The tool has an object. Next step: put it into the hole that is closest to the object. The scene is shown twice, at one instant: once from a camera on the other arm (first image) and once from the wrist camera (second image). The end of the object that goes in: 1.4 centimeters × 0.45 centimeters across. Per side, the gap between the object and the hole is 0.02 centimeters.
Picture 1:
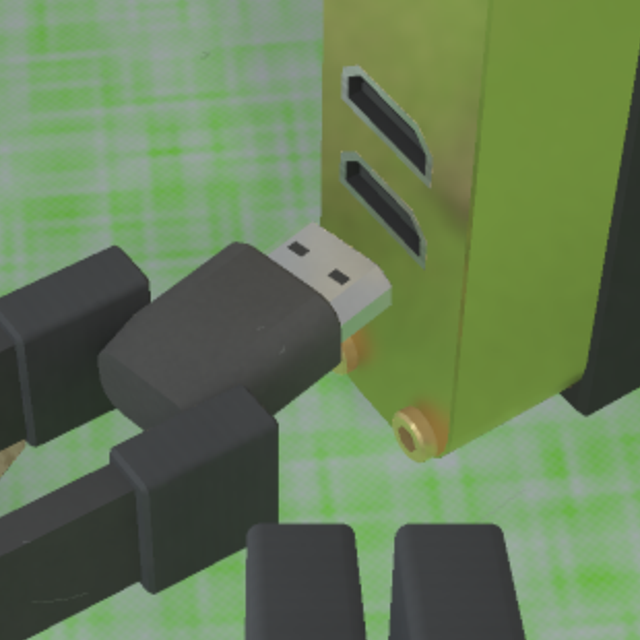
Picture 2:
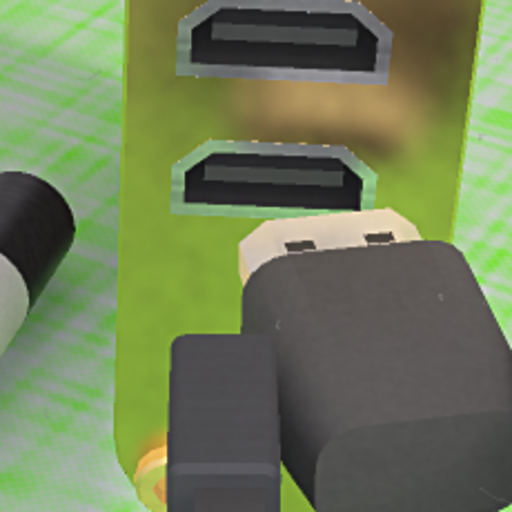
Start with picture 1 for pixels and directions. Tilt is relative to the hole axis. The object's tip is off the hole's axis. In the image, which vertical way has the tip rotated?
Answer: Up
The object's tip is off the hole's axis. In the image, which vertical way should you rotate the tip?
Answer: Down
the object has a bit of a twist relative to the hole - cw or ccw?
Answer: ccw
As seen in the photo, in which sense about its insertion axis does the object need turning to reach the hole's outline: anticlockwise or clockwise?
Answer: clockwise
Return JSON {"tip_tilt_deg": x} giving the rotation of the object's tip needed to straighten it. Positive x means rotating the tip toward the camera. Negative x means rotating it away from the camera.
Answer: {"tip_tilt_deg": 6.6}
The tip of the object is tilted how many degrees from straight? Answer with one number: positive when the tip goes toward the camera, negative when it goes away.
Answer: -6.6°
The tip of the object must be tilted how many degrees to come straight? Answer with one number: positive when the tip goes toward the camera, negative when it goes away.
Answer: +6.6°
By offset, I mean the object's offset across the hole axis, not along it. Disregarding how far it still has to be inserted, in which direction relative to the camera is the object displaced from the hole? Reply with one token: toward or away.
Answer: toward
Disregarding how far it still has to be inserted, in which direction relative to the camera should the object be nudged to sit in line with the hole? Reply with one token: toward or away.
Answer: away
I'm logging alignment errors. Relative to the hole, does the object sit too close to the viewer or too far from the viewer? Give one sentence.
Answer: It sits too close to the viewer.
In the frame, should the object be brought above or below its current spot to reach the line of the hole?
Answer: Above
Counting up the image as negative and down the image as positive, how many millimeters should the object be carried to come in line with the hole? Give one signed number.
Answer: -3.4 mm
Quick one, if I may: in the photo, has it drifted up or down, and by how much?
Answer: Down, 3.4 mm
